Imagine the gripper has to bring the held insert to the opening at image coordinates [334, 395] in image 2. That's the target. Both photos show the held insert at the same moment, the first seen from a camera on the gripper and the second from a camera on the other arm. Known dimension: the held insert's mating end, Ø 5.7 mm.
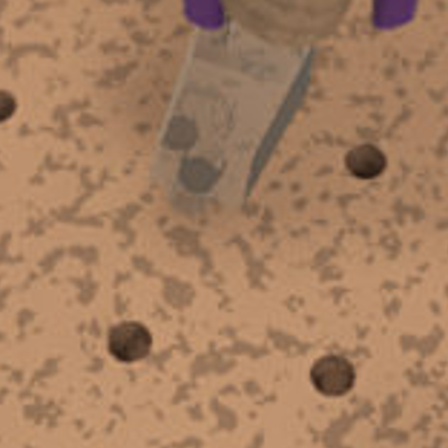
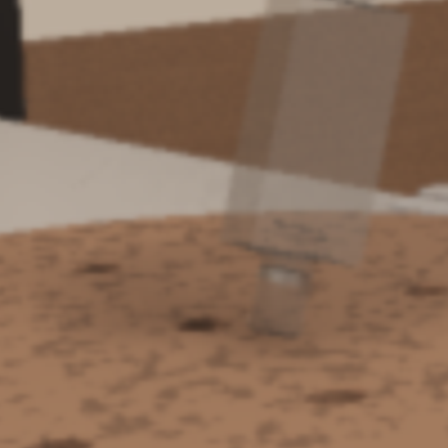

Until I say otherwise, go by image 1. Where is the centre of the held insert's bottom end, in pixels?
[187, 198]

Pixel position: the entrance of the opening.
[129, 340]

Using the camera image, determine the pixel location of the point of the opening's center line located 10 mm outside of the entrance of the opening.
[119, 312]

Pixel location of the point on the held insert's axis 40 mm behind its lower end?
[264, 27]

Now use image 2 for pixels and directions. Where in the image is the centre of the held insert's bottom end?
[273, 333]

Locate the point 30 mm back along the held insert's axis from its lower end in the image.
[328, 59]

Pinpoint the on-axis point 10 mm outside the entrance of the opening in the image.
[331, 296]

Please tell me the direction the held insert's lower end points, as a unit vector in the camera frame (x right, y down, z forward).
[-0.20, 0.98, -0.01]

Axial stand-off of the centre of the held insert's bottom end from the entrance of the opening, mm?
0.9 mm

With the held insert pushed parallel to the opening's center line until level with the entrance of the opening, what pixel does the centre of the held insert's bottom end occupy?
[274, 341]

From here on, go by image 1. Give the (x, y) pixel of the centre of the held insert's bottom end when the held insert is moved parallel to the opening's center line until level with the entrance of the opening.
[187, 201]

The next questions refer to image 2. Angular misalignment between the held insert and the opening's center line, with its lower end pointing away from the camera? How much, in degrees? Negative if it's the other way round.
-9.3

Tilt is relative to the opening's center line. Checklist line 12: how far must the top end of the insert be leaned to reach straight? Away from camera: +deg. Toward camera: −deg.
-9.3°

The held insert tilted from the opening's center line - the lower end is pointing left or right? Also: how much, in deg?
left, 12.8°

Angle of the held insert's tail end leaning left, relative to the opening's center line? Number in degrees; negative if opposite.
-12.8

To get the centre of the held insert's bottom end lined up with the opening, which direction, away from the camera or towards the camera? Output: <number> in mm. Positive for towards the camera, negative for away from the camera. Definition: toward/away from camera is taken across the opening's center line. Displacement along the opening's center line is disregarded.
21.1

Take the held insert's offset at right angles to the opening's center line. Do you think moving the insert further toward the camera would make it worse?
No

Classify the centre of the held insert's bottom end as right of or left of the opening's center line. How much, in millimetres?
left, 5.9 mm

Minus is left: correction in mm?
5.9 mm

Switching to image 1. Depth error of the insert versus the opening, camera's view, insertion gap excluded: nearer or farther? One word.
farther
